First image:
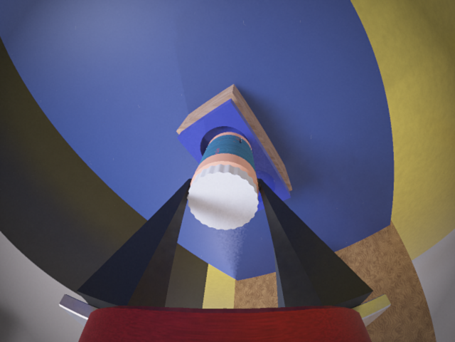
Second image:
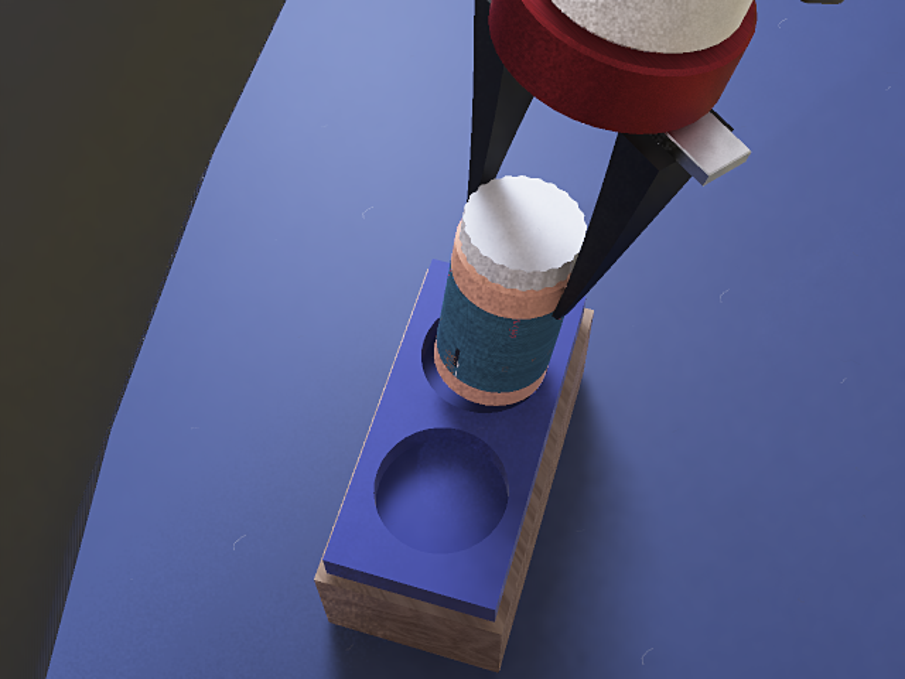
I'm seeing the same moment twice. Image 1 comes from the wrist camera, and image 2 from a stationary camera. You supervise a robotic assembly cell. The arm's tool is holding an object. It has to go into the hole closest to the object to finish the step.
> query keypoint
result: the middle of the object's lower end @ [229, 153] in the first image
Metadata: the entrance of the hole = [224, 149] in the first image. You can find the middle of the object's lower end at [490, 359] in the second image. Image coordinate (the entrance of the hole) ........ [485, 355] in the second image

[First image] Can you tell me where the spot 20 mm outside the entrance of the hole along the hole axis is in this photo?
[223, 158]

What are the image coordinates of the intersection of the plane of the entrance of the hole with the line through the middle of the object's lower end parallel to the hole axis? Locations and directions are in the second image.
[489, 365]

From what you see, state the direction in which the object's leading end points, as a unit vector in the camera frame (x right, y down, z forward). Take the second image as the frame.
[-0.12, 0.57, 0.81]

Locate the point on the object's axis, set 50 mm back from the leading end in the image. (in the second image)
[507, 293]

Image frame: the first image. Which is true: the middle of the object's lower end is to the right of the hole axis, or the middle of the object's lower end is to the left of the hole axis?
Right

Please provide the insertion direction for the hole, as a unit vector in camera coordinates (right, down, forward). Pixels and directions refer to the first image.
[0.07, -0.59, 0.81]

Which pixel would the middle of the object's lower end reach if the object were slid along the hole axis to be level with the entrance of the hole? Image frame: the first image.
[229, 151]

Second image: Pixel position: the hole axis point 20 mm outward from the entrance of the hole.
[485, 334]

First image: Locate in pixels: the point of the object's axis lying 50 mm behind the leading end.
[226, 173]

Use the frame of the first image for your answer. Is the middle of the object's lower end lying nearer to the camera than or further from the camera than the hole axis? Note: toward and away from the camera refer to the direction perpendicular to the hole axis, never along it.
Further

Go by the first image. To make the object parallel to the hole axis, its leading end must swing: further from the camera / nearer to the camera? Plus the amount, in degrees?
Nearer, 10°

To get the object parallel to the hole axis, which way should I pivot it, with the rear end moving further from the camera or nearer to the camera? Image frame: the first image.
Further

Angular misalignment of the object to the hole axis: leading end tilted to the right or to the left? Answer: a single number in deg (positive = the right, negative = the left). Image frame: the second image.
-7

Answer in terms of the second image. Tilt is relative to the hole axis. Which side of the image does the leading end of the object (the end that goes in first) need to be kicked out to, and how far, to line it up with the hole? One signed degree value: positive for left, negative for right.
-7°
